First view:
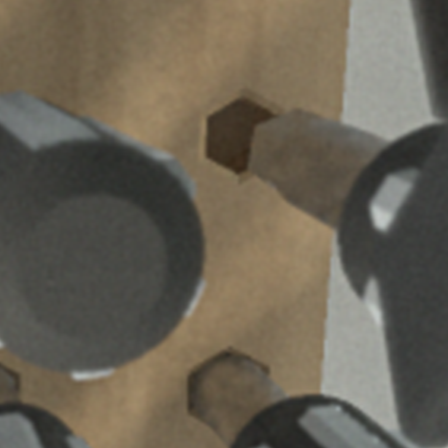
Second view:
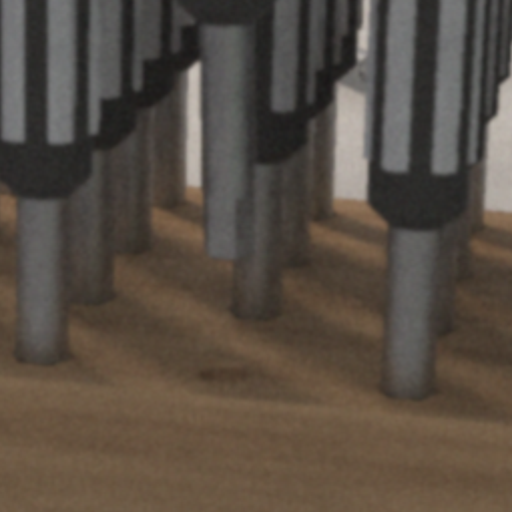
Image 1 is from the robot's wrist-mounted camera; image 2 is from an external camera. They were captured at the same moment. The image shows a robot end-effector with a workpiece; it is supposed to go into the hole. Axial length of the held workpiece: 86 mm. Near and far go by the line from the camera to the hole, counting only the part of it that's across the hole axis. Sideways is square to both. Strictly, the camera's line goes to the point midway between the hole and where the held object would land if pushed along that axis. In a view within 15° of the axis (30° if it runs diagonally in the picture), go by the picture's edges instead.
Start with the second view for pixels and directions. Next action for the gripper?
Swing the workpiece's back end 2.0° to the right, pivoting on its leading end. Twist it 6.5° anticlockwise, as seen from its back end. Shift the workpiece 0.5 mm to the left. Then guide it straight in.
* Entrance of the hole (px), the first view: (242, 136)
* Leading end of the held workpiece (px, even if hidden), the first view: (287, 150)
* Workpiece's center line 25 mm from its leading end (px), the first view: (375, 192)
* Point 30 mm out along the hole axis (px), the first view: (328, 167)
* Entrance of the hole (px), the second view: (222, 370)
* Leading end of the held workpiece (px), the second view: (229, 254)
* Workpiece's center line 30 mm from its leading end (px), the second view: (227, 63)
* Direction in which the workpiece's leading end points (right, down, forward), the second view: [0.00, 0.97, 0.26]
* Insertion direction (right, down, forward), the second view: [-0.03, 0.96, 0.26]
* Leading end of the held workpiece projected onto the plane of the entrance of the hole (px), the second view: (226, 369)
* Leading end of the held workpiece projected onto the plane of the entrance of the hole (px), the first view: (237, 132)
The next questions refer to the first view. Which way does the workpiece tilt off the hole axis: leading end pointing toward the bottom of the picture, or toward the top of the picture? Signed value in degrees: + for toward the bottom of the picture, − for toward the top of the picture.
-1.9
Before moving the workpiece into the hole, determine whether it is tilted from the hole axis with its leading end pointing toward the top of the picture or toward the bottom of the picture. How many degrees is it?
Up, 1.9°
